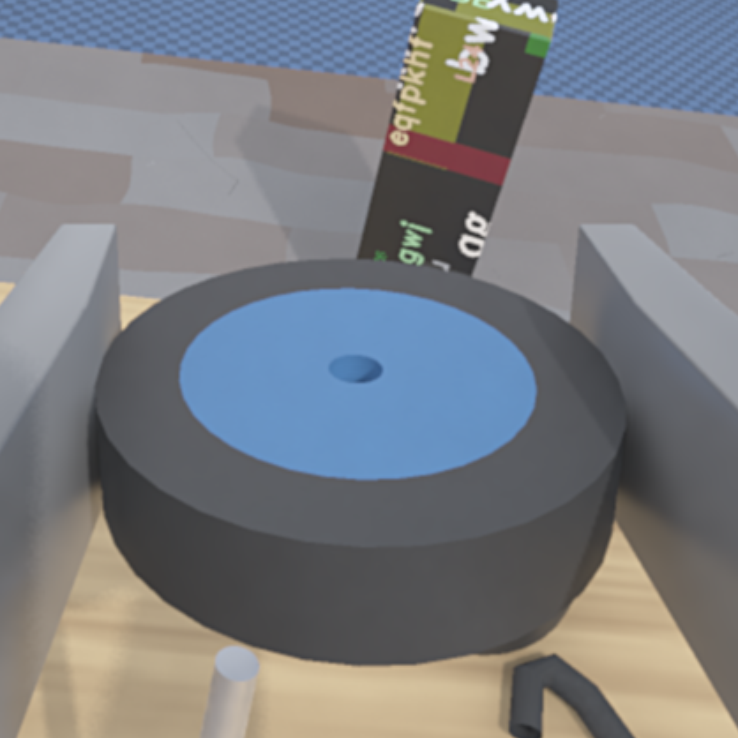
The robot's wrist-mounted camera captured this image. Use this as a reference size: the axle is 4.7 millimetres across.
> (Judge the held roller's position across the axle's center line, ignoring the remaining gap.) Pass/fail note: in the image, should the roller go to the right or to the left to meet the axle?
To the left
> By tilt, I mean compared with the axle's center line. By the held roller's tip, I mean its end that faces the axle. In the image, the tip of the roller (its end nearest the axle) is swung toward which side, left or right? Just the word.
right
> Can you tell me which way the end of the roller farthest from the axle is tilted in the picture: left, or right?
Left
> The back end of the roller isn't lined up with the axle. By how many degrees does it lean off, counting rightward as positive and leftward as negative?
-9.9°
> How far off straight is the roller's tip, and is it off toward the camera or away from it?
3.5°, away from the camera
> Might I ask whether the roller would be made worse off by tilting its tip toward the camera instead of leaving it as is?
No
